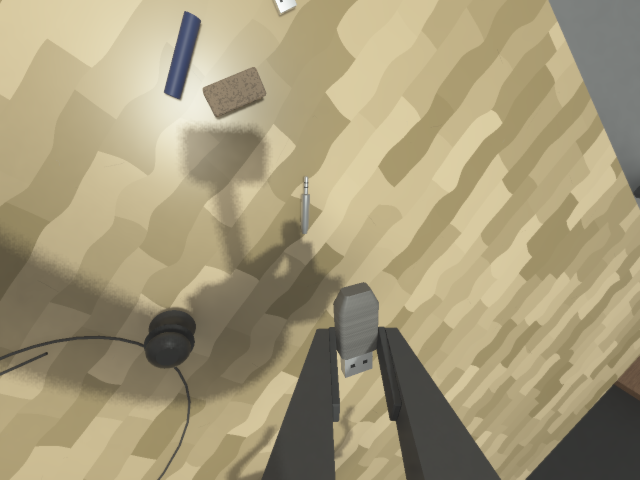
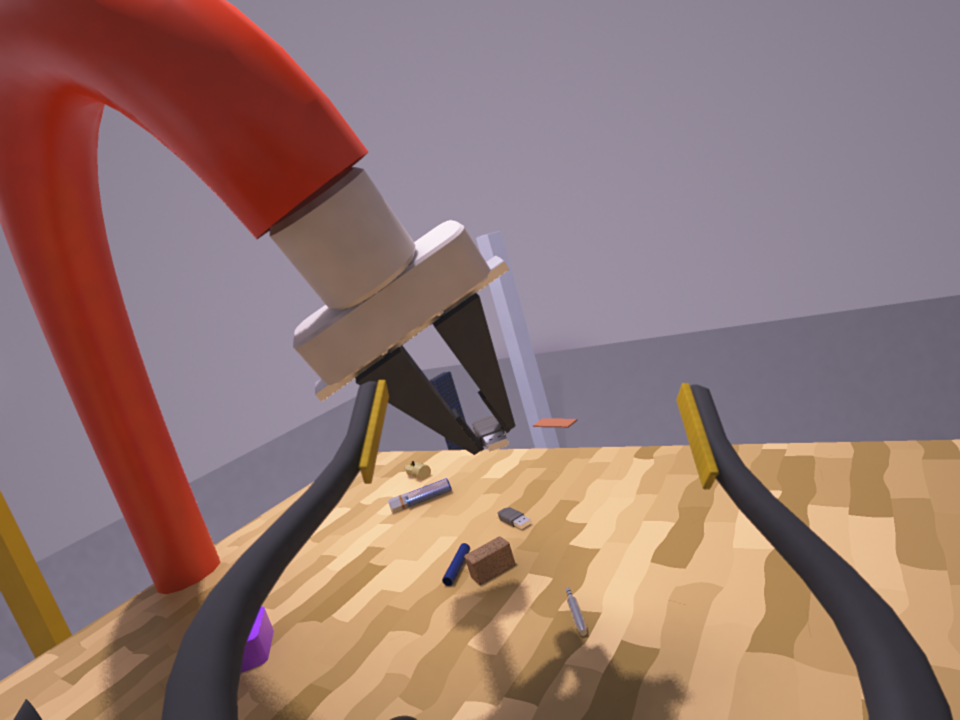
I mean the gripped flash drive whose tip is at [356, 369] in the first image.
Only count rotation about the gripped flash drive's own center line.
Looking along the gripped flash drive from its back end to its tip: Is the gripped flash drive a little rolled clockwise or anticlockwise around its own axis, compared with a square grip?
anticlockwise

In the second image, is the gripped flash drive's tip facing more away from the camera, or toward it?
toward

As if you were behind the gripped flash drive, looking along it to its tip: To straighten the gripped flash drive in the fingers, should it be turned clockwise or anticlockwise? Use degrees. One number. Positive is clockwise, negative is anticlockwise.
+19

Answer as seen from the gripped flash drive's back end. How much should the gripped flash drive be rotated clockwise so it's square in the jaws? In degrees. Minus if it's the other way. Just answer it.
+19
